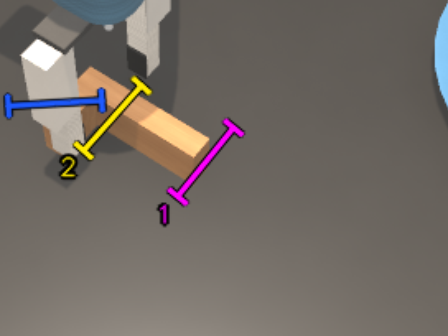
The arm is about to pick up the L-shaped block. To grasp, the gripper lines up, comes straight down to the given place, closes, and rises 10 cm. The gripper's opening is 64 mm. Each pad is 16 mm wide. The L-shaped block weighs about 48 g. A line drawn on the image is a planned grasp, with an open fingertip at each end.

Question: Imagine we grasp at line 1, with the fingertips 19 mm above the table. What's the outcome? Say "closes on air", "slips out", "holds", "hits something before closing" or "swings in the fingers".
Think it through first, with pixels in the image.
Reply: Open fingertips: [177, 196] and [233, 127]
Way in: clear.
The fingers overlap it by 16 mm from their tips.
Width at the pads: 16 mm
Once gripped, the pads press on it head-on.
Weight: about 48 g
Center of mass: [123, 124], 58 mm horizontally from the middle of where it's gripped
The pads can hold that.
Answer: holds
